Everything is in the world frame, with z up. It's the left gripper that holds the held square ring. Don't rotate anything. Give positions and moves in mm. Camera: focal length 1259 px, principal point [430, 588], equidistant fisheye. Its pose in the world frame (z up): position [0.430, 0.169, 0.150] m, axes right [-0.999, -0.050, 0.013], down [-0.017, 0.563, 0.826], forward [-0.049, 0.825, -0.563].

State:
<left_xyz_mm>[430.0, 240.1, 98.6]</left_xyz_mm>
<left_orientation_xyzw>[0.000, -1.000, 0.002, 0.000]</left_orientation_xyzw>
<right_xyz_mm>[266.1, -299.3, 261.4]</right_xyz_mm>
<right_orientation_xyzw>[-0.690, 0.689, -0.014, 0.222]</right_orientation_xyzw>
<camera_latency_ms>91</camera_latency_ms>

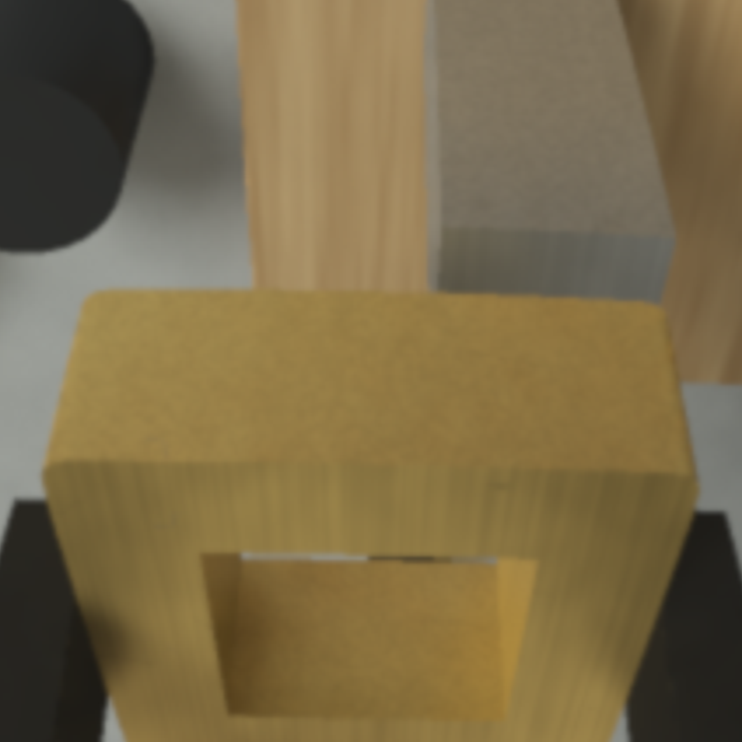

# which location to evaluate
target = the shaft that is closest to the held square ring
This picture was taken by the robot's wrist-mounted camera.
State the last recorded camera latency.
91 ms
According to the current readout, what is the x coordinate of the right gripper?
266.1 mm
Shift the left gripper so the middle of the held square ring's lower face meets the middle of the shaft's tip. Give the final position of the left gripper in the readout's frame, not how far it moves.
[415.6, 242.1, 78.9]
